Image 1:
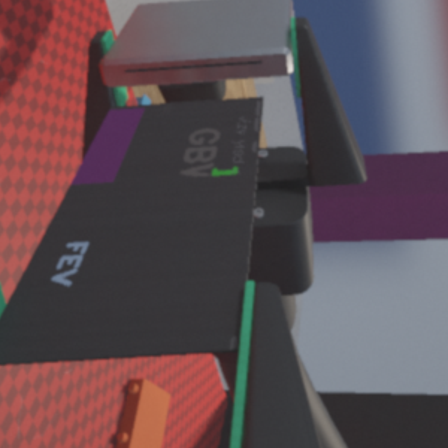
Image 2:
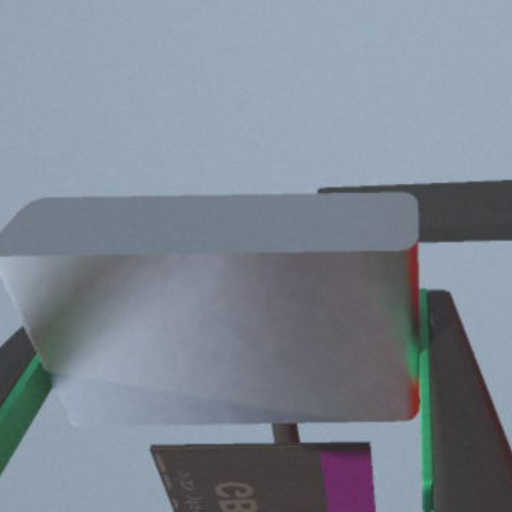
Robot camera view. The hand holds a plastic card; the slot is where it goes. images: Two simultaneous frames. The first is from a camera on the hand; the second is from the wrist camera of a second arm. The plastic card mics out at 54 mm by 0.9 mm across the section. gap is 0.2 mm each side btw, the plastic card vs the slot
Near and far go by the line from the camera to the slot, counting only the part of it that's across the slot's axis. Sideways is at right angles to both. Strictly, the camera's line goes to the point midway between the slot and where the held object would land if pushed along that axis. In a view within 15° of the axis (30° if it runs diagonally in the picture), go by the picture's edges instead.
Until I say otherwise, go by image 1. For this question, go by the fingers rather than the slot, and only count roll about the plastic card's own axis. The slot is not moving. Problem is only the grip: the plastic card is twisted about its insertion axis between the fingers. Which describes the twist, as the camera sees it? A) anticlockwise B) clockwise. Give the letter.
A
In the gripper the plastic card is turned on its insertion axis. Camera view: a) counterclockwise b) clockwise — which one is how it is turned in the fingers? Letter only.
a
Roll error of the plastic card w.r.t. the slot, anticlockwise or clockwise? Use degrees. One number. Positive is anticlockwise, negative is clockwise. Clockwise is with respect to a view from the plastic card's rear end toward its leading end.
0
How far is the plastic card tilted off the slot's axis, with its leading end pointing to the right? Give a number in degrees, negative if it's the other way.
0
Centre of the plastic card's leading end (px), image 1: (187, 102)
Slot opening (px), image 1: (193, 66)
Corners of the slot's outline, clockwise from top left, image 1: (126, 69), (259, 60), (259, 63), (127, 72)
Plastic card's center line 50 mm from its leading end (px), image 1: (152, 215)
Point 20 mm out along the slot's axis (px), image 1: (183, 96)
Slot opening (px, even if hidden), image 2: (256, 385)
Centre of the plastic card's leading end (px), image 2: (260, 444)
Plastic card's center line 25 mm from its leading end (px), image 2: (272, 497)
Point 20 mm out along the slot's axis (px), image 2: (267, 435)
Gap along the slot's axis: 22 mm
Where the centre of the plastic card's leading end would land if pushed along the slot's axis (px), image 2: (247, 389)
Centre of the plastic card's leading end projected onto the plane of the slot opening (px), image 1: (198, 68)
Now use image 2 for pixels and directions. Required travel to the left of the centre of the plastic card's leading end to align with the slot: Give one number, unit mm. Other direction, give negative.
-2
